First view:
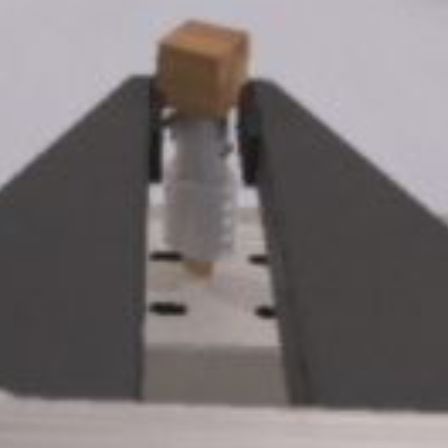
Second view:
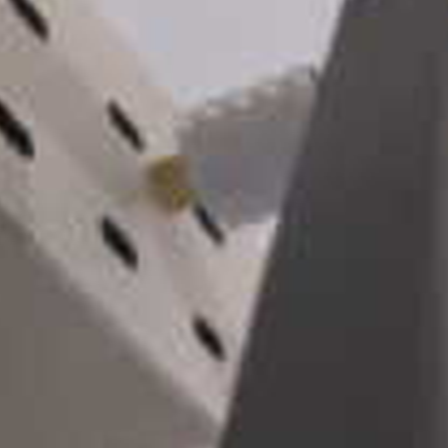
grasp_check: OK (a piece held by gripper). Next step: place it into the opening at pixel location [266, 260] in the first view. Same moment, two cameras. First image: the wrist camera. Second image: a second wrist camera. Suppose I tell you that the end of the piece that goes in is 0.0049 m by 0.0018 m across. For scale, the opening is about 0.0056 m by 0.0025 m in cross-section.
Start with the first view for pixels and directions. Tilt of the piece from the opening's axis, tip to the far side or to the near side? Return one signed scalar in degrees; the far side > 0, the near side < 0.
+1

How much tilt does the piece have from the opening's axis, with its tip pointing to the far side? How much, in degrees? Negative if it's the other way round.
+1

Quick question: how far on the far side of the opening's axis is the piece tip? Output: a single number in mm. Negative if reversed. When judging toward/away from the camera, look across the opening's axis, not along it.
-5.0

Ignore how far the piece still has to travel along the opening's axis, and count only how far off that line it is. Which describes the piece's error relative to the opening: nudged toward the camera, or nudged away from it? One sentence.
It's nudged toward the camera.

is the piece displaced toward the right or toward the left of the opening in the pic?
toward the left

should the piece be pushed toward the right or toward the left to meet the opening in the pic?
toward the right

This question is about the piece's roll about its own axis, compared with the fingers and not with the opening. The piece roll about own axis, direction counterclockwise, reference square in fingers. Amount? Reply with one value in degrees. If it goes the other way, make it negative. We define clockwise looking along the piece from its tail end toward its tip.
-29

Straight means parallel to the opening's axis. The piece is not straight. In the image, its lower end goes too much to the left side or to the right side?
right

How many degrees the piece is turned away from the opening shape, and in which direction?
29° clockwise
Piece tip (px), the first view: (198, 269)
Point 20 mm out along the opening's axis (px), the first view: (277, 143)
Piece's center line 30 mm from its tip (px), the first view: (202, 87)
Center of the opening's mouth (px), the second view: (209, 224)
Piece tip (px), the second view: (157, 190)
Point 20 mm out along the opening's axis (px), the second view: (411, 156)
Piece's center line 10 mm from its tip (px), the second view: (261, 152)
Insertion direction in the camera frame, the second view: [-0.88, 0.33, 0.34]
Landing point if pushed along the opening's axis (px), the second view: (150, 192)
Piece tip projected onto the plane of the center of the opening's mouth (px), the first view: (197, 273)
